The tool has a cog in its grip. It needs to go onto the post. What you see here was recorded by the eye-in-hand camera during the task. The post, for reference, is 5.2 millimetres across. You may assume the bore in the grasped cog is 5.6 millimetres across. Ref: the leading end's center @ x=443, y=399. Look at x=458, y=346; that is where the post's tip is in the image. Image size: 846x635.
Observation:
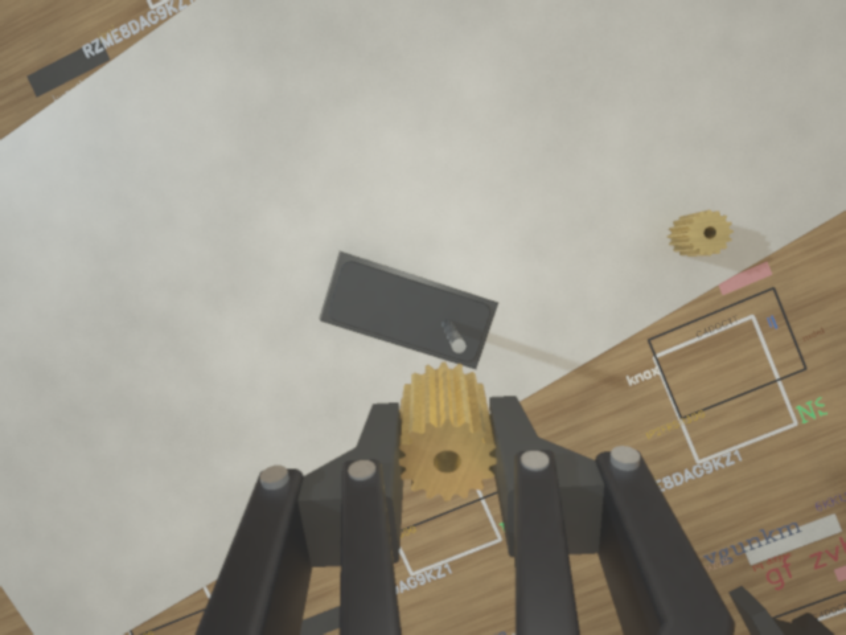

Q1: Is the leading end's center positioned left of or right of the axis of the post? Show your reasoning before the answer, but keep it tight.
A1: Leading end at x=443, y=399, post at x=458, y=346
Gap along the axis ≈ 79.9 mm
Pushed straight on, it lands at x=429, y=342
Its miss has a component of 29.2 px left
Scale that way ≈ 2.65 px/mm
Offset = 29.2 / 2.65 = 11.0 mm
So: left
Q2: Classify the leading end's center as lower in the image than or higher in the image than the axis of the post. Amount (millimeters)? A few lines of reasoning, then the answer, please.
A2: Leading end at x=443, y=399, post at x=458, y=346
Gap along the axis ≈ 79.9 mm
Pushed straight on, it lands at x=429, y=342
Its miss has a component of 3.7 px up in the image
Scale that way ≈ 2.62 px/mm
Offset = 3.7 / 2.62 = 1.4 mm
So: 1.4 mm higher
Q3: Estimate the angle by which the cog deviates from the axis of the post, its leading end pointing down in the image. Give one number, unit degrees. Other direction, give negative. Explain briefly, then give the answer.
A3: Leading end at x=443, y=399
20 mm back along its center line: x=446, y=453
If it were straight, that would be at x=450, y=426
The difference has a component of 28.8 px down in the image
At about 4.83 px/mm, that's 28.8 / 4.83 = 6.0 mm
Its back end leans asin(6.0 / 20) = 17° that way, so its leading end points up in the image
So: -17
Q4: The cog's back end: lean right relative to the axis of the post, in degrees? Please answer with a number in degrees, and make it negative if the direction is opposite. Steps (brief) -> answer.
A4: Leading end at x=443, y=399
20 mm back along its center line: x=446, y=453
If it were straight, that would be at x=450, y=426
The difference has a component of 2.8 px left
At about 4.99 px/mm, that's 2.8 / 4.99 = 0.6 mm
Its back end leans asin(0.6 / 20) = 2° that way, so its leading end points right
So: -2
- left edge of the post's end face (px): x=452, y=346
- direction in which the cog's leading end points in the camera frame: [0.00, -0.41, 0.91]
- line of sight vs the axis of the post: 11°
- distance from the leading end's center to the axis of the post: 11.1 mm
